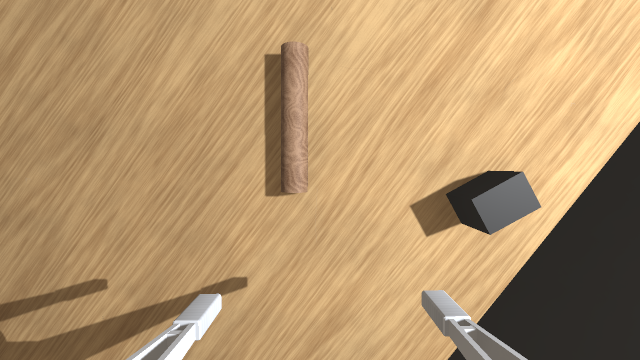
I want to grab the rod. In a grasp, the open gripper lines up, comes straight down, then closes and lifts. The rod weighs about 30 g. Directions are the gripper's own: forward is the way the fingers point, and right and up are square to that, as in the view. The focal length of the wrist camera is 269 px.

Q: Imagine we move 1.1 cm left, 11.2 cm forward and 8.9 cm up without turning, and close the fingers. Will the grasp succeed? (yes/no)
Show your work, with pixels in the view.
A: Open fingertips: [253, 135] and [360, 134]
Their height above the table: 0.8 cm
Way in: clear.
The fingers overlap it by 1.5 cm from their tips.
Width at the pads: 2.2 cm
Once gripped, the pads press on it head-on.
Weight: about 30 g
Center of mass: [294, 120], 1.2 cm horizontally from the middle of where it's gripped
The pads can hold that.
Answer: yes

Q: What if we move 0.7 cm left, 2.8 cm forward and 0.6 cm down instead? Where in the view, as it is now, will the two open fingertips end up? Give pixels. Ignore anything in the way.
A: [228, 286] and [390, 284]

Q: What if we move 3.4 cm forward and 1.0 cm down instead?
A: [243, 289] and [399, 287]
